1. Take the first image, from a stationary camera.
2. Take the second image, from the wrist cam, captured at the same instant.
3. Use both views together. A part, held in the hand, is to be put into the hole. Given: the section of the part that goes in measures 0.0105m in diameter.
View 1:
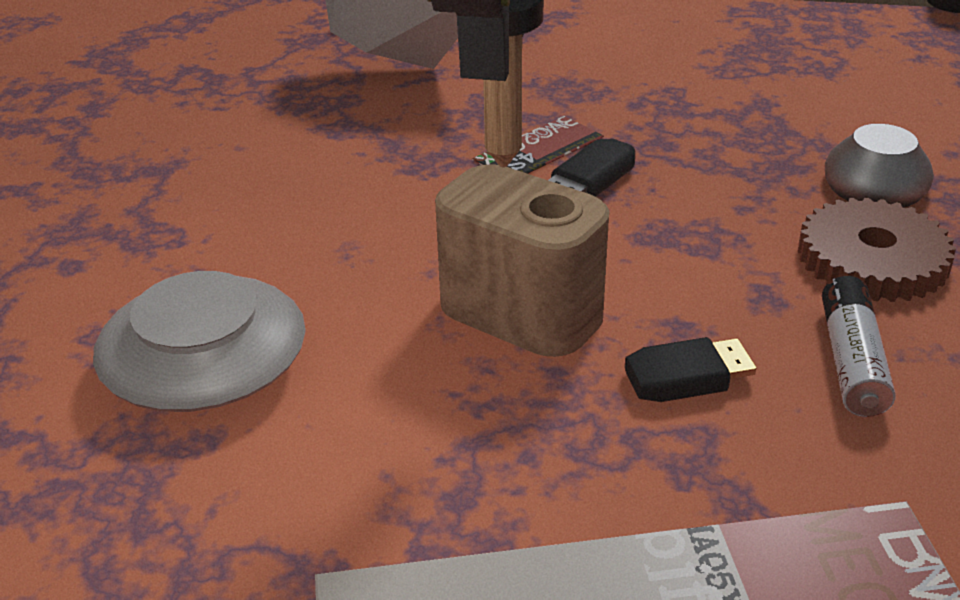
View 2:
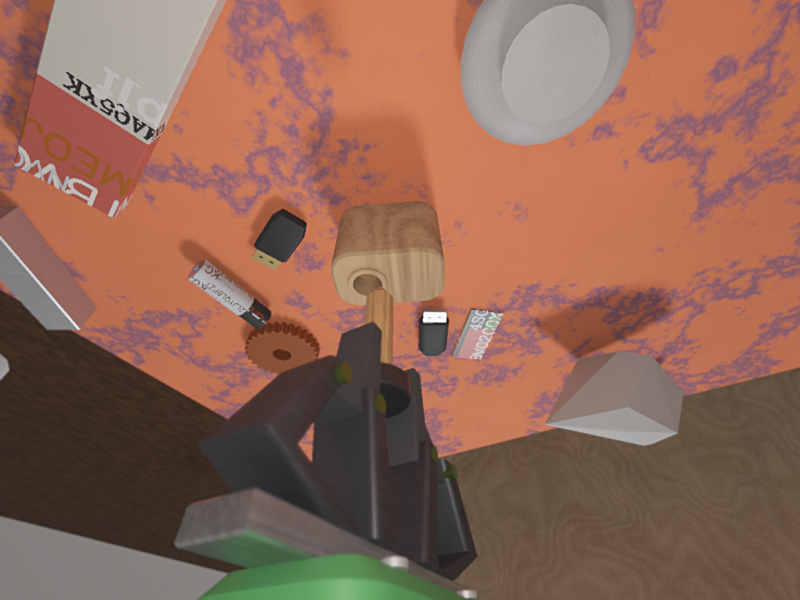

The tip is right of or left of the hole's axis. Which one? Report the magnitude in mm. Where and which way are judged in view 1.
Left, 14 mm

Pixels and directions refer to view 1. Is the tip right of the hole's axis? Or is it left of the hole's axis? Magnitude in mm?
Left, 14 mm

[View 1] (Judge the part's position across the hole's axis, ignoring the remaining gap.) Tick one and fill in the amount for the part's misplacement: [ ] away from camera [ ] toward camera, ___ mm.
Toward camera, 7 mm

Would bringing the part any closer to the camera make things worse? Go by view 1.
Yes

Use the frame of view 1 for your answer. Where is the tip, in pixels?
x=503, y=165

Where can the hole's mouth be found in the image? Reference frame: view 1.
x=551, y=206

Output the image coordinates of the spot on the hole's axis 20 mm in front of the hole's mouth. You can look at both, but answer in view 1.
x=553, y=147

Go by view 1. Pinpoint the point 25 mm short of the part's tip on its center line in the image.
x=502, y=85

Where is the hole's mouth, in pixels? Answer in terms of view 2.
x=367, y=285

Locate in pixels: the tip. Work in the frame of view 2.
x=380, y=288

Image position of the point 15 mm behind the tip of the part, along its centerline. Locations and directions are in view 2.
x=379, y=316

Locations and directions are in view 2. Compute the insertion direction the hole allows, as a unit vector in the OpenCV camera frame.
[-0.01, -0.68, 0.73]

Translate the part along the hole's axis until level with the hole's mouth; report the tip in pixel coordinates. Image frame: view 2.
x=381, y=260

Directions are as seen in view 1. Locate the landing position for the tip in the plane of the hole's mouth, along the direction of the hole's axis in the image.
x=503, y=219

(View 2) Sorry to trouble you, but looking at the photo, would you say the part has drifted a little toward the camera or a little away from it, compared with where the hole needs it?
toward

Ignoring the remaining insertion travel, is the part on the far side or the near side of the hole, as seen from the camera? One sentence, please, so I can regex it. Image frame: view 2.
It is on the near side.
